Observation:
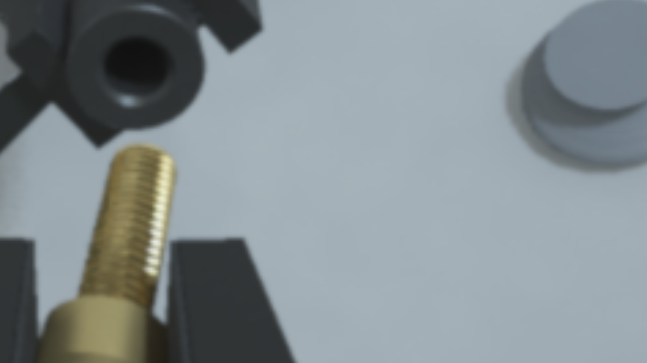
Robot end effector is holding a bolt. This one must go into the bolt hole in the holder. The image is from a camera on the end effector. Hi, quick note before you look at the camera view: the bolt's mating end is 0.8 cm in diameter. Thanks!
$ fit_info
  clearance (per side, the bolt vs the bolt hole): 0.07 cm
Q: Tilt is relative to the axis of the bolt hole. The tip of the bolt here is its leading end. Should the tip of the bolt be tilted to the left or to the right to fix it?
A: The tip should be tilted to the left.

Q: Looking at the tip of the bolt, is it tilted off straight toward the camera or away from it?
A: Toward

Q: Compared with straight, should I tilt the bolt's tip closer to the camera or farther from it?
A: Farther from the camera.
